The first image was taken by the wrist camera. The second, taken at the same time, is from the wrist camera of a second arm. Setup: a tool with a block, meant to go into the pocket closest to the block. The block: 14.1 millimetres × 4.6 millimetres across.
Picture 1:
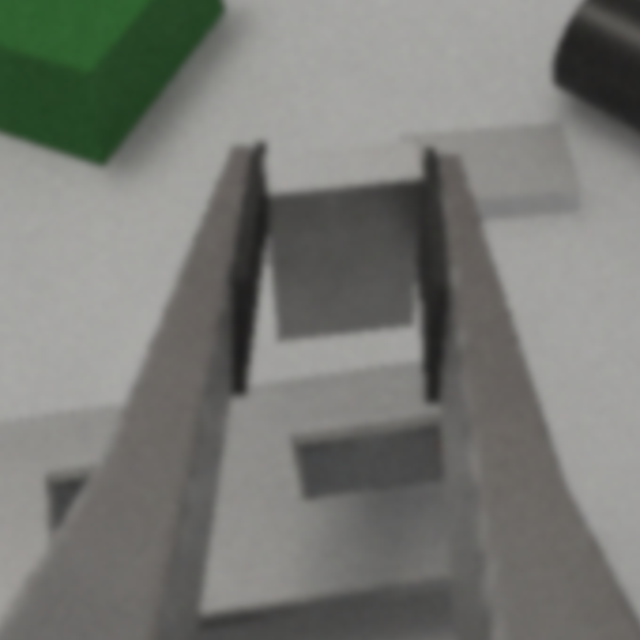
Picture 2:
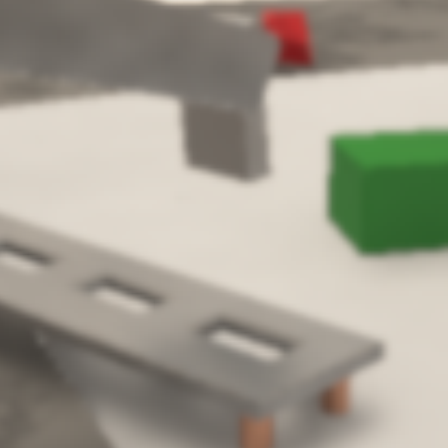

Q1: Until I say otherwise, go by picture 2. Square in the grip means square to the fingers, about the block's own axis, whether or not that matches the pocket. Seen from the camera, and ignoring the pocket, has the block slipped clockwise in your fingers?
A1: No
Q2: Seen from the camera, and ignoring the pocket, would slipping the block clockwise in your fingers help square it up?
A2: Yes
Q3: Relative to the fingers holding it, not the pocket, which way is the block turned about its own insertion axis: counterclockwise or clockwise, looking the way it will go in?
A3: Counterclockwise
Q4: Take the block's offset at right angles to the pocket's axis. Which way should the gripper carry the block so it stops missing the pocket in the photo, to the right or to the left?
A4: It should carry it to the right.
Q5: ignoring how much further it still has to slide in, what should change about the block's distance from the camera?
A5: make it closer
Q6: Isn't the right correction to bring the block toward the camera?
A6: Yes
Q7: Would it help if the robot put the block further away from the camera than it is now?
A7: No
